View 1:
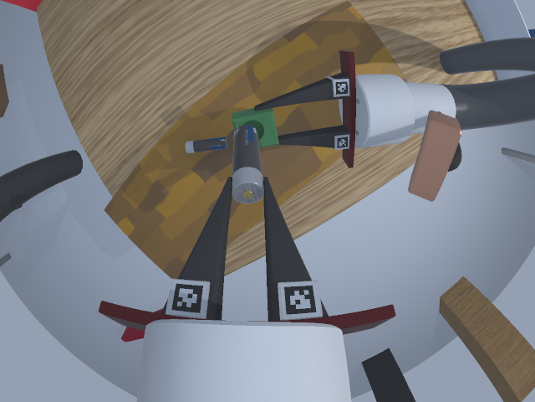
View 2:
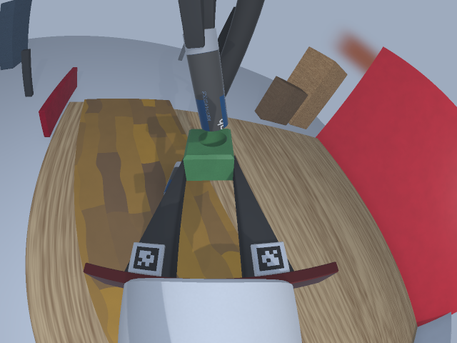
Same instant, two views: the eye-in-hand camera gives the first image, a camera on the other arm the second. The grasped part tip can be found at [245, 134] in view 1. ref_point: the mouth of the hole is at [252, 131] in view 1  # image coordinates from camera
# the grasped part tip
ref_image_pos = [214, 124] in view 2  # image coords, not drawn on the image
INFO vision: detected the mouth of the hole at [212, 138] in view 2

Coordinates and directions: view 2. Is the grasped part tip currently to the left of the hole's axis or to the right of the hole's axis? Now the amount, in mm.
1.7 mm right
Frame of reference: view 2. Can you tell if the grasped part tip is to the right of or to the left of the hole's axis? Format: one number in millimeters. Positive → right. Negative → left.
+1.7
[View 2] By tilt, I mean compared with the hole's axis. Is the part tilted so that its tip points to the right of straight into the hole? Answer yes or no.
yes
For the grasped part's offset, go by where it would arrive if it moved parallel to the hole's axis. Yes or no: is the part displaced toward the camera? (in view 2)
No
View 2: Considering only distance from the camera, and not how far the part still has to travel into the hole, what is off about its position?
It is too far from the camera
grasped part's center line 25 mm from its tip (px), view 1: [246, 151]
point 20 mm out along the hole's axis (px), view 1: [253, 140]
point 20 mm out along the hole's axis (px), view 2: [212, 114]
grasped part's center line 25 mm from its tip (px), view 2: [209, 94]
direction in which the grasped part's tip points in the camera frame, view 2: [0.11, 0.73, 0.67]
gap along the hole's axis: 8.6 mm
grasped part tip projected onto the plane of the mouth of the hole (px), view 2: [214, 133]
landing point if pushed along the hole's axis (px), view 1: [245, 131]
